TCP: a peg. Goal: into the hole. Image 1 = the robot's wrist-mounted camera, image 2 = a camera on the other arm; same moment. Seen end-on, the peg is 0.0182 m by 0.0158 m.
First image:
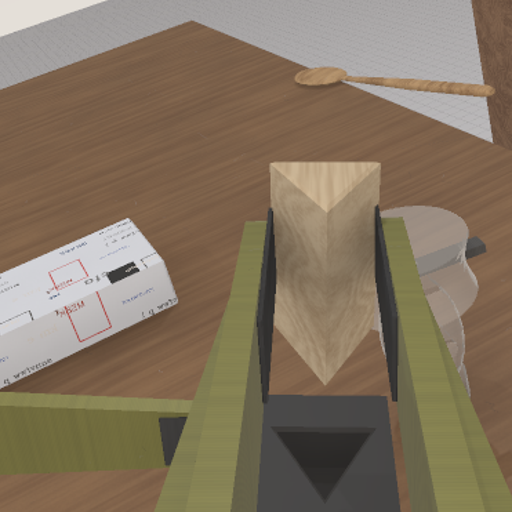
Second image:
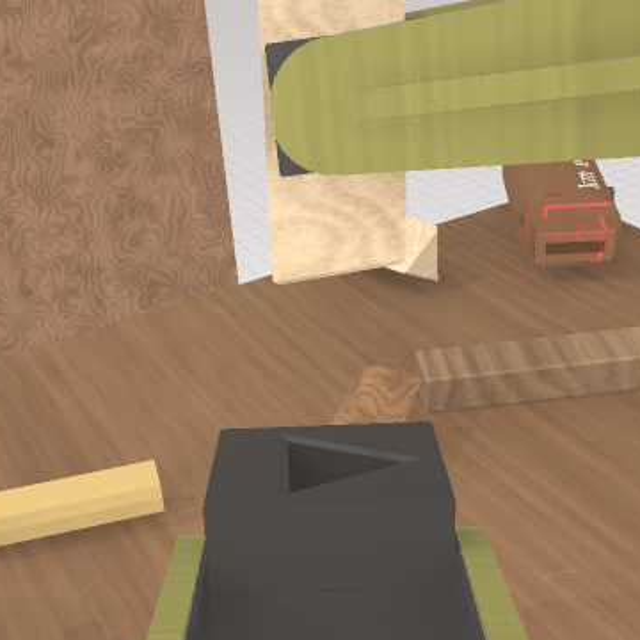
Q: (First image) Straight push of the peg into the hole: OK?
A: Yes. It's lined up and straight, so slide it straight in.
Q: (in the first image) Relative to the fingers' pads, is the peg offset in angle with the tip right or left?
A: left
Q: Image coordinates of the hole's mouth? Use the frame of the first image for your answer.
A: (323, 450)
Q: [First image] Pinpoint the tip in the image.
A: (324, 346)
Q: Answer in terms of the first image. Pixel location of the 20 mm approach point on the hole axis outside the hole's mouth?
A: (324, 370)
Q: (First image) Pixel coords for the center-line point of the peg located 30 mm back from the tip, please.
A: (325, 200)
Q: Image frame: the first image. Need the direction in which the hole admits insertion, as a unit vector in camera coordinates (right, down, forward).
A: [0.02, 0.89, 0.45]
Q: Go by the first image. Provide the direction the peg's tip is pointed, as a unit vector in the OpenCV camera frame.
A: [0.02, 0.89, 0.45]
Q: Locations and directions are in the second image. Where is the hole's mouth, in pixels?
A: (326, 461)
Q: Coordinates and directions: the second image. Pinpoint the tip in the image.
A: (319, 268)
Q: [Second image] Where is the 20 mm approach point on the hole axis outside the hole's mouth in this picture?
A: (321, 311)
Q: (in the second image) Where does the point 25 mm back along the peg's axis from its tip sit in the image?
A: (310, 48)
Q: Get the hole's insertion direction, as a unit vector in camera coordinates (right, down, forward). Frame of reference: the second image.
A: [0.06, 0.93, 0.36]
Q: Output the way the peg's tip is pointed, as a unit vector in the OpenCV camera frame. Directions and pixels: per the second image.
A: [0.06, 0.93, 0.36]
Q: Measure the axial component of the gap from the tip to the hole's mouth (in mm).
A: 25.4 mm
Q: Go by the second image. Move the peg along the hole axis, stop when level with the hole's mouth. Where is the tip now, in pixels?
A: (326, 461)
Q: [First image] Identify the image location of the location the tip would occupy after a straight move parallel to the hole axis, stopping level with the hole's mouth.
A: (323, 450)
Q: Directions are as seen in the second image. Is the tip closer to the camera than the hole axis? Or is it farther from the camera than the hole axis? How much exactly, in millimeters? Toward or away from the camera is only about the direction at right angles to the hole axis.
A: 0.0 mm
